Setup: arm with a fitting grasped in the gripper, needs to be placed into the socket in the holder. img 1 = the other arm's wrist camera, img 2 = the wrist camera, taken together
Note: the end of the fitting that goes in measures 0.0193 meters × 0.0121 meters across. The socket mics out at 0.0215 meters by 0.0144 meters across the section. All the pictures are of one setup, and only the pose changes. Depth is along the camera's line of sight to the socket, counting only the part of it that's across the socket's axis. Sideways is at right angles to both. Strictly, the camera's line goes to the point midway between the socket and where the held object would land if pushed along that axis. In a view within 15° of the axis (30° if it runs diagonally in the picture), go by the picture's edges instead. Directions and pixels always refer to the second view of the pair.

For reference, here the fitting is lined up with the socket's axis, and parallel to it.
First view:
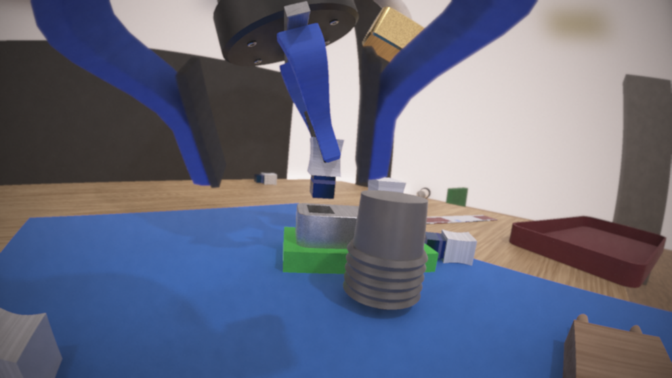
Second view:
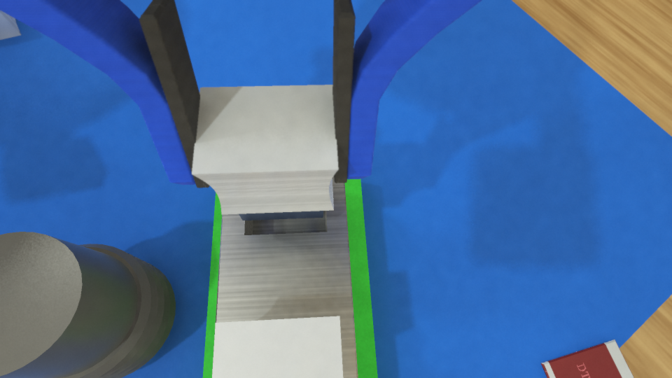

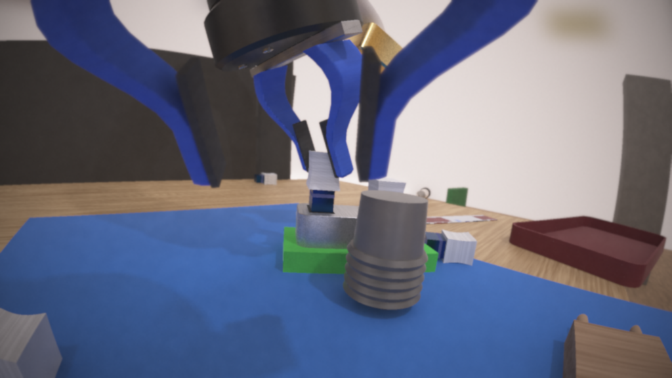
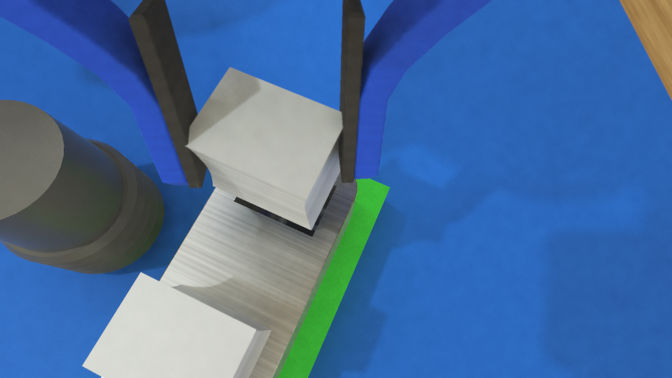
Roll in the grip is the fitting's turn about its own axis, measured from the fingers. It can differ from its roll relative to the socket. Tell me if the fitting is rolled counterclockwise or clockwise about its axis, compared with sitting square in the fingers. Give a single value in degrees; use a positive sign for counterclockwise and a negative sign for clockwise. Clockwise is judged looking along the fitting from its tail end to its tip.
-27.4
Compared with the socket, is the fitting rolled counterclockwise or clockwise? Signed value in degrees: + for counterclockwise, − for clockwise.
0.0
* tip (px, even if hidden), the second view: (285, 193)

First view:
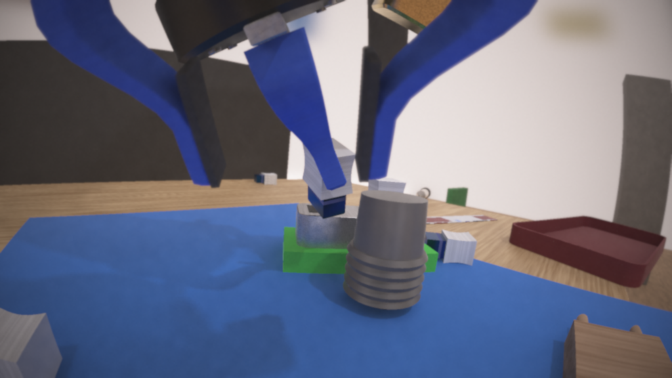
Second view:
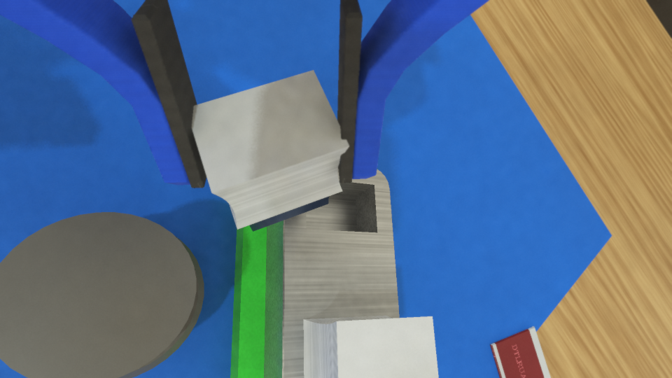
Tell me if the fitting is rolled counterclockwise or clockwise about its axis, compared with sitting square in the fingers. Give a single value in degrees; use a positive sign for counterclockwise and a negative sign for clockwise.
19.0
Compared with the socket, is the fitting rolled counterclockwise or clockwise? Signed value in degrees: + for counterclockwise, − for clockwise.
19.0
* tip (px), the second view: (283, 197)

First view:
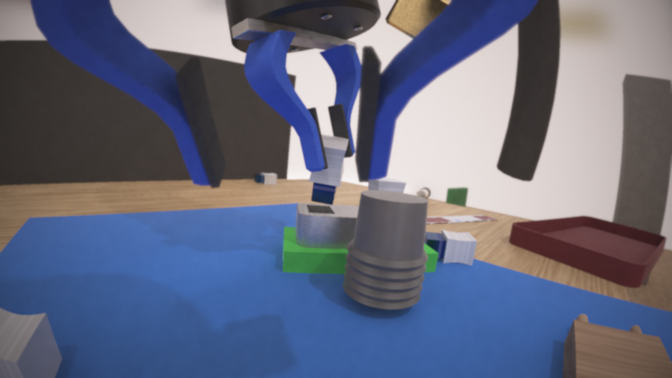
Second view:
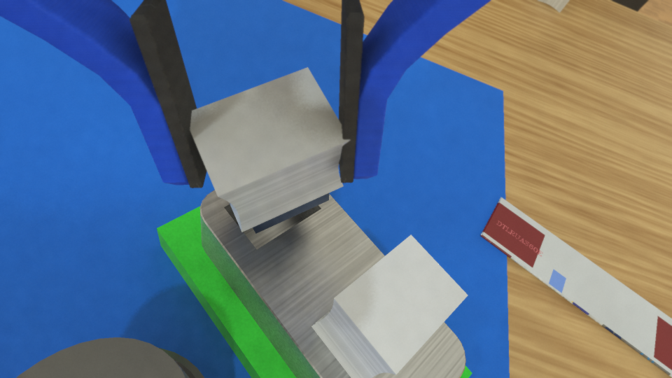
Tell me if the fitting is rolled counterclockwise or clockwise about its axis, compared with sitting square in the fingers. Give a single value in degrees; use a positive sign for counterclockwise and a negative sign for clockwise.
23.7
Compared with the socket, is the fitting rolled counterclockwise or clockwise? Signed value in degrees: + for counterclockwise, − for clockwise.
-13.2
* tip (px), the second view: (283, 197)

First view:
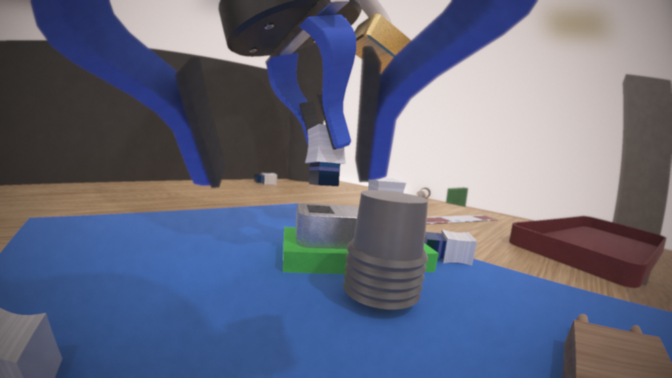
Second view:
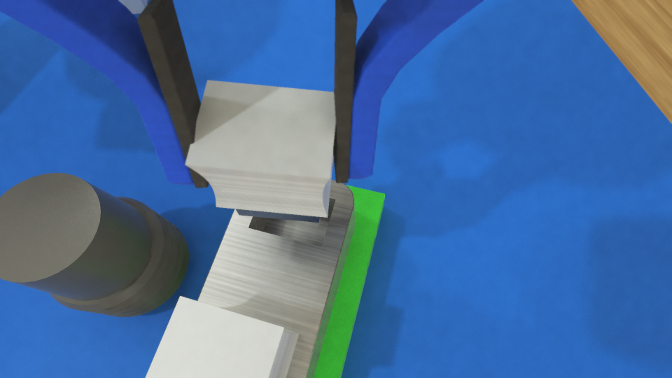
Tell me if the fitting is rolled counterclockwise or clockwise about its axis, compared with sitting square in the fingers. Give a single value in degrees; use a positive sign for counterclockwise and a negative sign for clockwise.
-8.0
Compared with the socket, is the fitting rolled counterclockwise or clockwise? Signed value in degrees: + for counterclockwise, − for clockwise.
10.8
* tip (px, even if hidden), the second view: (282, 197)

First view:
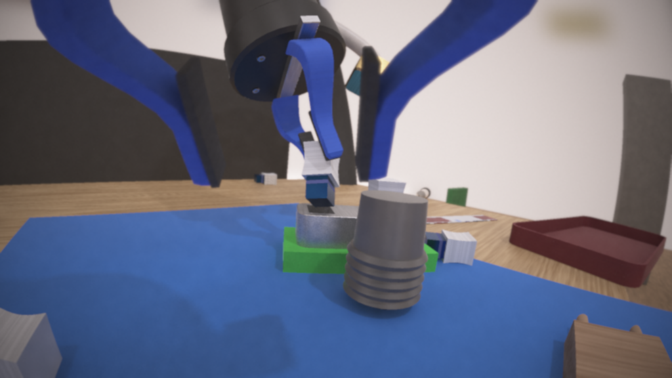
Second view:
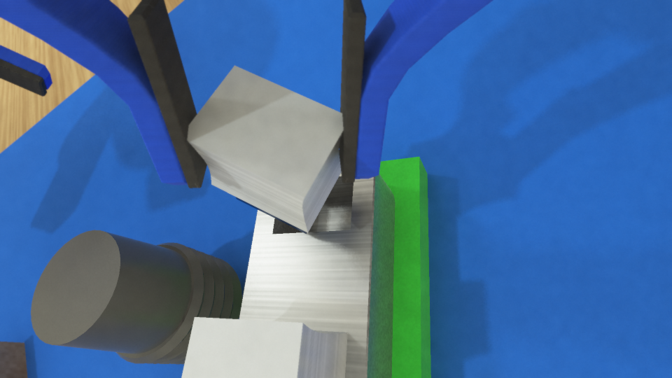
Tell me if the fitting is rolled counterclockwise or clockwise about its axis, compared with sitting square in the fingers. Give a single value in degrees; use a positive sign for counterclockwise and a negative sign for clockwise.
-29.7
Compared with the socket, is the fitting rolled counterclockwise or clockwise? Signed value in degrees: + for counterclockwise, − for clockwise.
-22.2
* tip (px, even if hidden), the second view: (283, 197)
